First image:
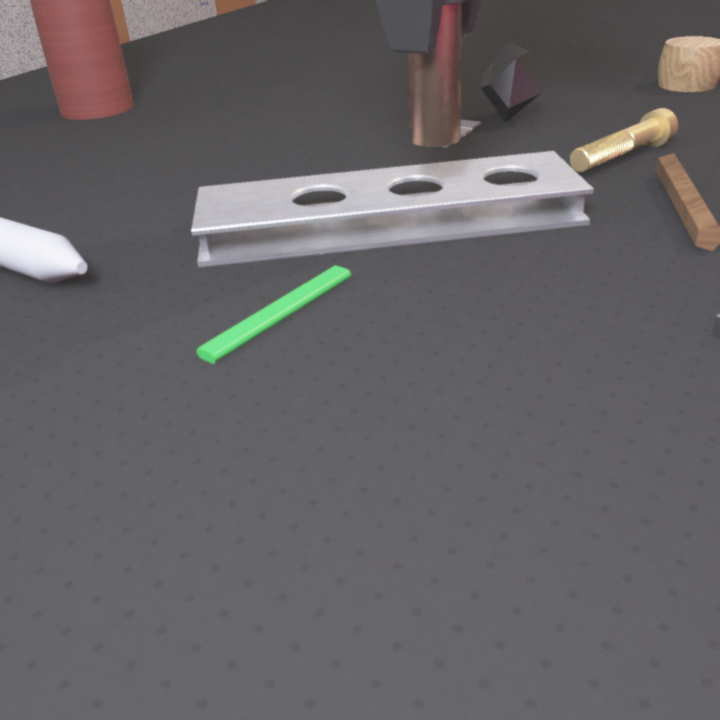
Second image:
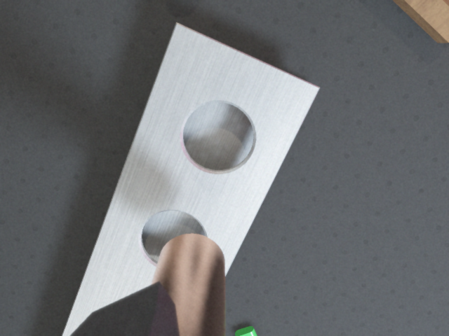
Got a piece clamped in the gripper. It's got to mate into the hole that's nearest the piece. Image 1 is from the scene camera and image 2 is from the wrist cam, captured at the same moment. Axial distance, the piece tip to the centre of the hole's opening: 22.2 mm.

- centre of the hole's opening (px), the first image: (415, 185)
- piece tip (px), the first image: (435, 138)
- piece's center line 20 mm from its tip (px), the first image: (434, 90)
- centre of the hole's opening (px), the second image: (173, 241)
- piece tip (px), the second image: (192, 263)
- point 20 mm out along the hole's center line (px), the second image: (165, 271)
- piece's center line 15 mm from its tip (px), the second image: (187, 292)
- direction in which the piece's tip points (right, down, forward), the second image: [0.00, -0.31, 0.95]
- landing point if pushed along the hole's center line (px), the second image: (197, 230)
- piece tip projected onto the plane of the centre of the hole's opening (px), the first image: (435, 188)
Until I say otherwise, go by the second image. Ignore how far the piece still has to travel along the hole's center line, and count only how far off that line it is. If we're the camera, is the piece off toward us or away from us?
toward us
